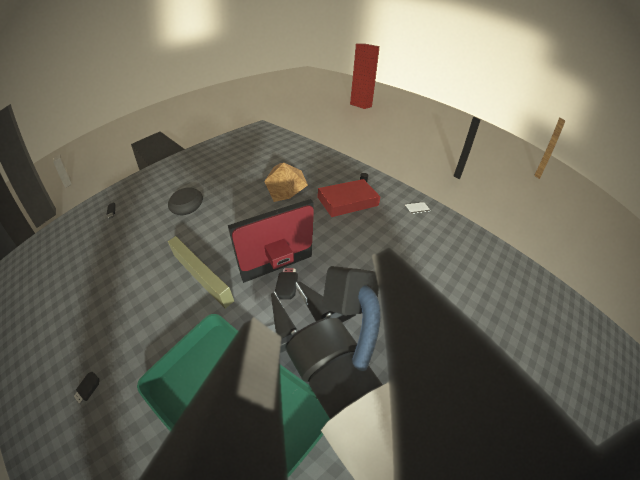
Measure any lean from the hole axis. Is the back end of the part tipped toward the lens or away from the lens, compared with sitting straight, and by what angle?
Toward the lens, 23°
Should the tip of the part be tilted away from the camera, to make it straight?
No
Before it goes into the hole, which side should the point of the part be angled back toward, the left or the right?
It should be angled back toward the left.
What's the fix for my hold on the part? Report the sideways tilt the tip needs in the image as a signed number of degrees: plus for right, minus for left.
-26°
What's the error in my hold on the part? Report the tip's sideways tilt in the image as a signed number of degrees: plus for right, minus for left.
26°
